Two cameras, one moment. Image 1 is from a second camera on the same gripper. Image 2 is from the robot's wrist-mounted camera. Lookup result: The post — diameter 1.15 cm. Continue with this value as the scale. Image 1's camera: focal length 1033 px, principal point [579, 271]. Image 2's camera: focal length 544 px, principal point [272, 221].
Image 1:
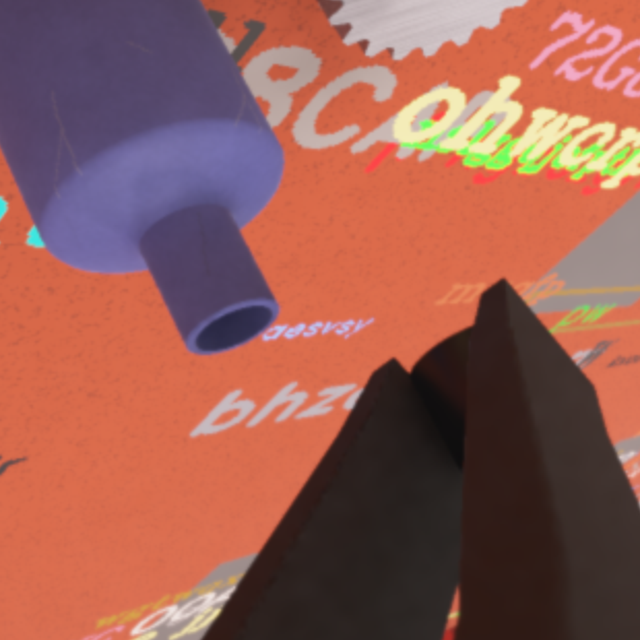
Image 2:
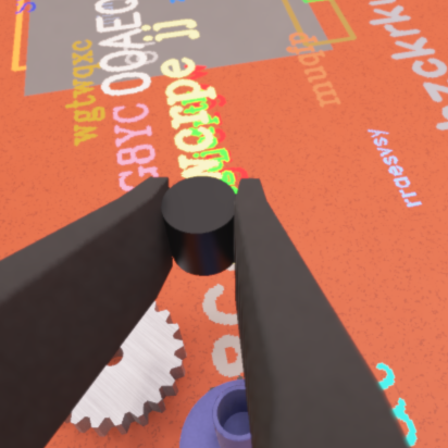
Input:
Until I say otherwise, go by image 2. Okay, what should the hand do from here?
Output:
Move the held piece 1.4 mm to the right and 37.2 mm toward the viewer. Then push it straight on.
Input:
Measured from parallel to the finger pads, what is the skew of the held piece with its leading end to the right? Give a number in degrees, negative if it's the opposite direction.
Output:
0
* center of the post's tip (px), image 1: [234, 328]
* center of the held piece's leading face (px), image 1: [458, 349]
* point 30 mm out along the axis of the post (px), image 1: [347, 554]
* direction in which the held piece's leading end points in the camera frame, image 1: [-0.50, -0.81, 0.30]
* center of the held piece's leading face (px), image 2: [206, 248]
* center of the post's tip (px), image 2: [240, 411]
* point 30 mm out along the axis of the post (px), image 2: [229, 345]
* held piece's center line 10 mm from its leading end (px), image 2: [202, 221]
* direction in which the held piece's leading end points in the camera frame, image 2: [0.00, 0.63, 0.78]
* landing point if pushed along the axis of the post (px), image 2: [209, 263]
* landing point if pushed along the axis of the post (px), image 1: [437, 313]
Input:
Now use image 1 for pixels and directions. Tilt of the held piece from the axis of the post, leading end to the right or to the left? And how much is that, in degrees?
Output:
1° right
